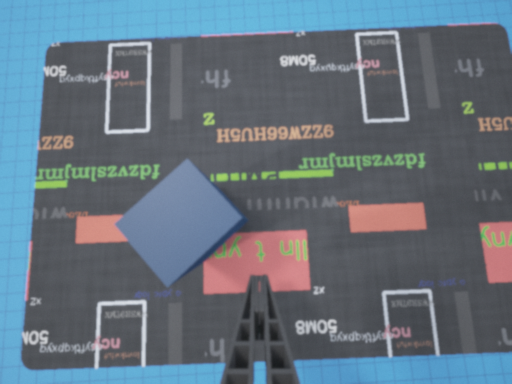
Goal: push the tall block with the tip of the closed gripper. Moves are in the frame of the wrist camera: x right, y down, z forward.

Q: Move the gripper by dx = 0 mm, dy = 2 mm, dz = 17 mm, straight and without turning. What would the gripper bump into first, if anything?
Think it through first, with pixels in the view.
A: Path of the gripper's tip: (259, 288) to (259, 280)
Height above the table: 29 mm to 11 mm
Nothing is in the way.
Answer: Nothing
